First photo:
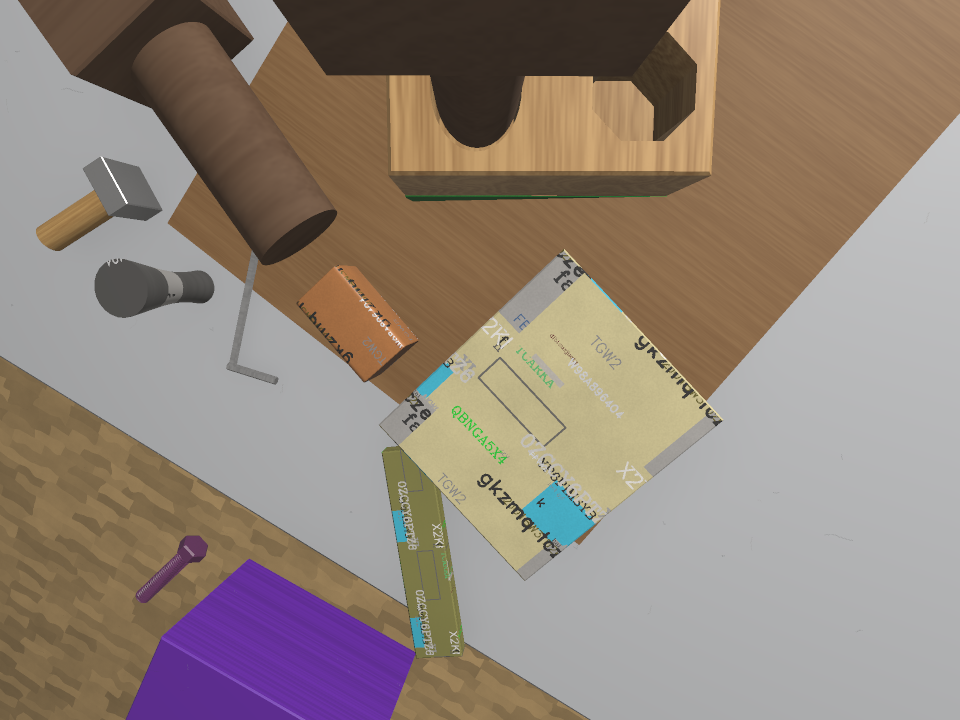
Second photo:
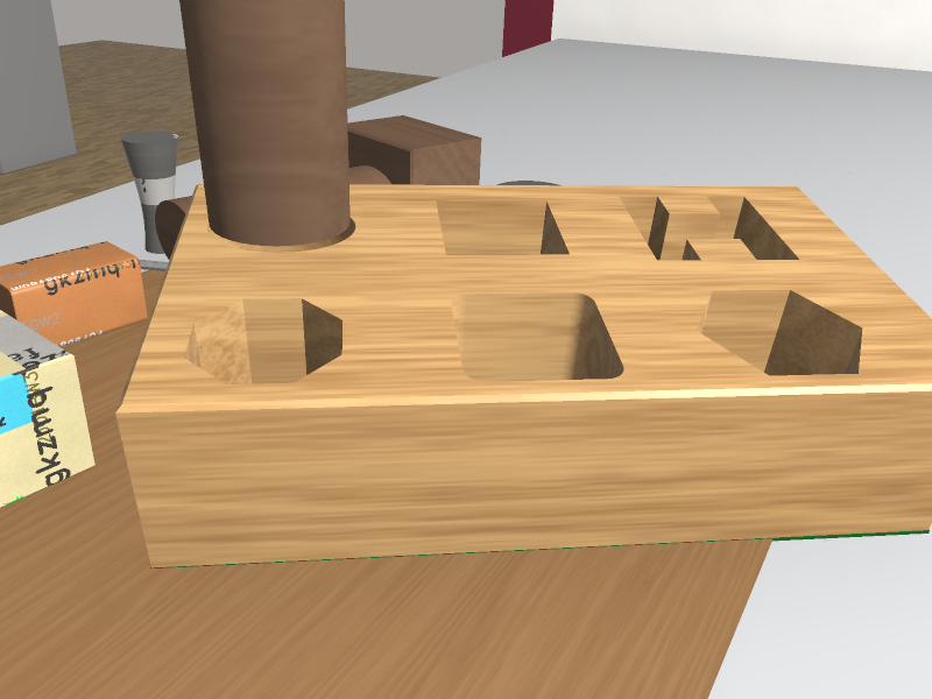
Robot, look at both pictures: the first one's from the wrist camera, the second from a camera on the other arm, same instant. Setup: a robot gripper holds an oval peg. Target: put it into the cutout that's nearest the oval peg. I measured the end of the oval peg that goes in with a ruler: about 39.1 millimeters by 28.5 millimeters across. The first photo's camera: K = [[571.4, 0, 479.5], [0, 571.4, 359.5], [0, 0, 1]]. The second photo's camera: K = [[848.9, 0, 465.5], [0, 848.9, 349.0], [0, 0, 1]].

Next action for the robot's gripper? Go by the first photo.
It's lined up and straight, so slide it straight in.
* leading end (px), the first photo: (477, 86)
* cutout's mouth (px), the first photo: (476, 86)
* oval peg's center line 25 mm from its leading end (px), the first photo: (477, 57)
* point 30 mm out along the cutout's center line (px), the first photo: (475, 51)
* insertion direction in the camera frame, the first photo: [0.00, -0.14, 0.99]
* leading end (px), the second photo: (280, 221)
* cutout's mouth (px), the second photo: (282, 226)
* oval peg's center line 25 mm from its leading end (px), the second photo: (273, 137)
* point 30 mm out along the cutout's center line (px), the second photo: (274, 124)
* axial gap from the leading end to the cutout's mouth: 1.6 mm
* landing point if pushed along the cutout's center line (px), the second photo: (280, 227)
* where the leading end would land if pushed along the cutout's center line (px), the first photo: (477, 88)
